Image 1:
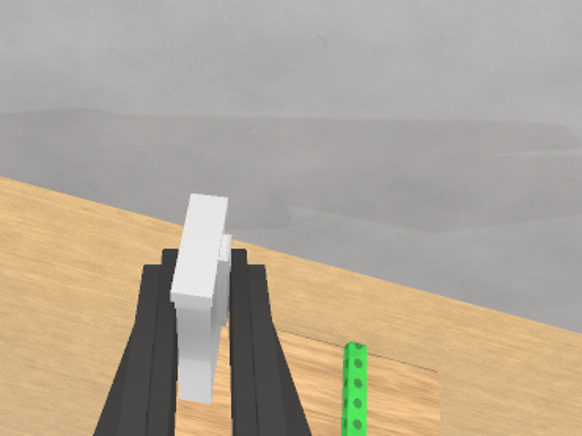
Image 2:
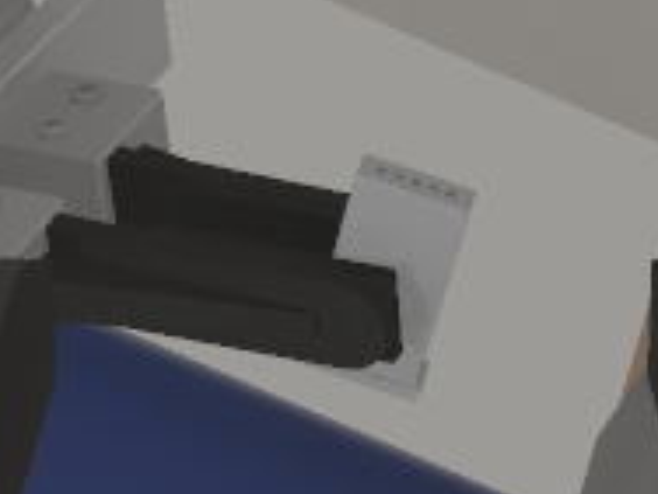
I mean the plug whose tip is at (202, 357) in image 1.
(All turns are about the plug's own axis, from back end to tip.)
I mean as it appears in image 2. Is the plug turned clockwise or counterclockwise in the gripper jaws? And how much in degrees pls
Counterclockwise, 8.5°

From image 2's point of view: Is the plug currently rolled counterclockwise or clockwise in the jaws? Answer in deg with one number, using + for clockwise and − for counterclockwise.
-8.5

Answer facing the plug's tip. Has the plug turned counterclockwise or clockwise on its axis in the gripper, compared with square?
Counterclockwise

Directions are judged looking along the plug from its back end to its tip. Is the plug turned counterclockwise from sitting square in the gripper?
No

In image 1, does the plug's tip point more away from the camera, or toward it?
Away
